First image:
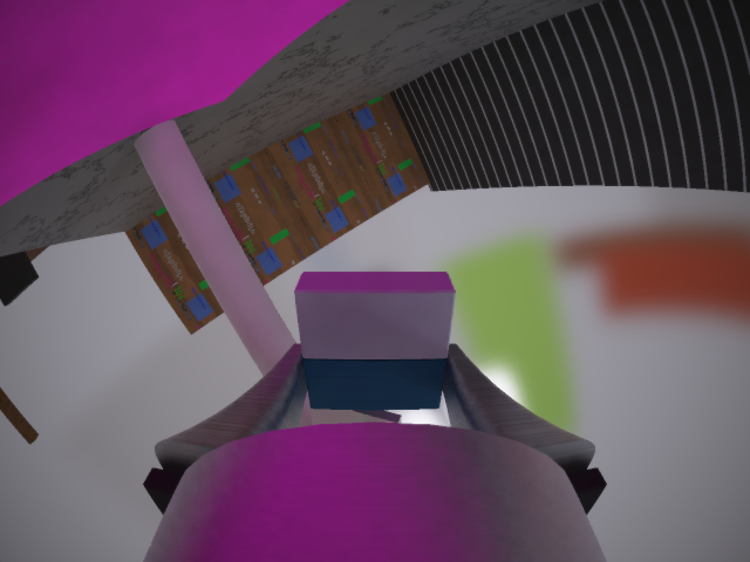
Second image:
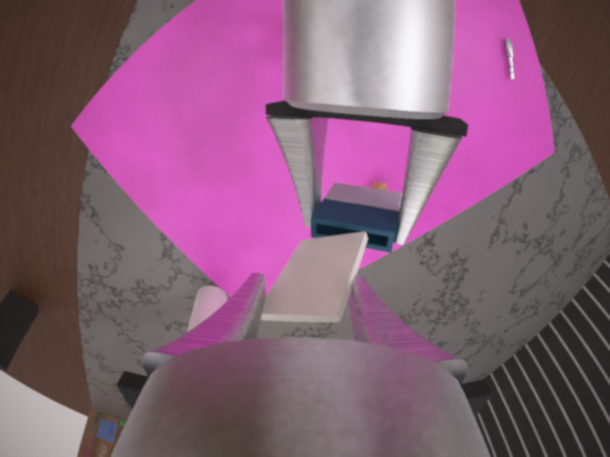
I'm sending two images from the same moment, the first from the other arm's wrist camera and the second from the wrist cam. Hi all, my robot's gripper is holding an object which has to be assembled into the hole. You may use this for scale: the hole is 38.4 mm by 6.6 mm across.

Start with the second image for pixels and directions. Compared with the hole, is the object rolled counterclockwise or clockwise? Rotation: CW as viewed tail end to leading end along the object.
counterclockwise
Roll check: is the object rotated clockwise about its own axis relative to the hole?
no
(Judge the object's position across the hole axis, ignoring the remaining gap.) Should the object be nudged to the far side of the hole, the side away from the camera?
No
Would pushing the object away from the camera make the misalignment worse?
Yes
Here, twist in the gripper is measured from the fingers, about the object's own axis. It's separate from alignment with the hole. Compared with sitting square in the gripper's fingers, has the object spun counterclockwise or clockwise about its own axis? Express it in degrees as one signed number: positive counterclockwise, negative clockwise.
23
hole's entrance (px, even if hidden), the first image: (375, 397)
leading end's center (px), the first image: (353, 406)
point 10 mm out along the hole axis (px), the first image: (375, 416)
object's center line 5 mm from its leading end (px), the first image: (353, 414)
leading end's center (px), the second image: (333, 239)
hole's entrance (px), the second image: (351, 235)
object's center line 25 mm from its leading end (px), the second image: (318, 270)
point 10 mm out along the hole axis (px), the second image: (346, 246)
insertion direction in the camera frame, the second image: [0.35, -0.54, 0.77]
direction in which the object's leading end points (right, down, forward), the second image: [0.35, -0.54, 0.77]
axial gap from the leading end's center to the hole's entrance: 5 mm
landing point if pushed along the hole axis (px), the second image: (336, 233)
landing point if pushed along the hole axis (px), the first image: (352, 396)
